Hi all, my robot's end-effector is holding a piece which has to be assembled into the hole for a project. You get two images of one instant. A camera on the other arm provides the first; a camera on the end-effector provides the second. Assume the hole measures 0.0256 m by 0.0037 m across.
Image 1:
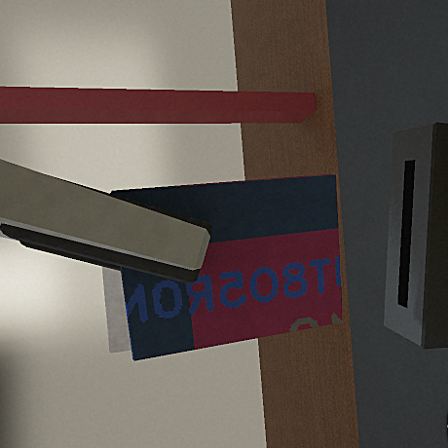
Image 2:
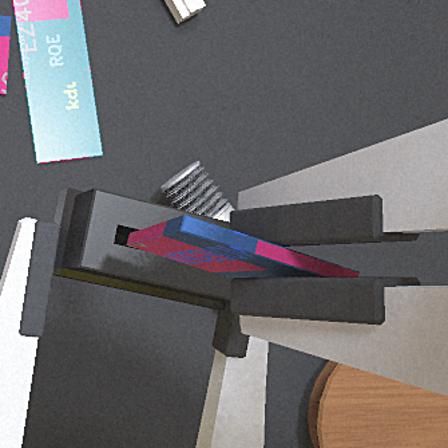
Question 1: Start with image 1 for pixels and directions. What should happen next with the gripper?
Tilt the piece's tail end 7° up in the image, pivoting on its leading end. Twist it 5° counterclockwise, as seen from its tail end. Move the piece 2.7 mm up in the image and 2.7 mm farther from the camera. Then guide it straight in.
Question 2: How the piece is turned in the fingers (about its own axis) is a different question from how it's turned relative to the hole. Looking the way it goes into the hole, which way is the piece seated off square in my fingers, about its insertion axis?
Clockwise
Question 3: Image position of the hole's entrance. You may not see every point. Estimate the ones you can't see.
(406, 233)
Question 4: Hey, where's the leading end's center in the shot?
(337, 249)
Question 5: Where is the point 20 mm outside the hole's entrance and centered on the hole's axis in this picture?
(295, 231)
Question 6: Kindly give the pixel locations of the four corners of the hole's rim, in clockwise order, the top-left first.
(404, 160), (415, 159), (407, 308), (397, 303)
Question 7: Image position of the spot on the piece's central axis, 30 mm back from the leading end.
(137, 275)
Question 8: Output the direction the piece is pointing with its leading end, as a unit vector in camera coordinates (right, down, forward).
[0.93, -0.11, 0.35]
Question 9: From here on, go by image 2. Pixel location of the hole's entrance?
(178, 248)
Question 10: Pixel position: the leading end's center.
(194, 260)
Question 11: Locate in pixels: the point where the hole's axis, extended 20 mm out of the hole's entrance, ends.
(227, 245)
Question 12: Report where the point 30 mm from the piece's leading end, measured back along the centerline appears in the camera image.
(265, 252)
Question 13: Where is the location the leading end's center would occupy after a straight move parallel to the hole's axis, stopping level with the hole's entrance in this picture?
(163, 261)
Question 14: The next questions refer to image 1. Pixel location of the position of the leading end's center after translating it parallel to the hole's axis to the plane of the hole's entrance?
(413, 249)
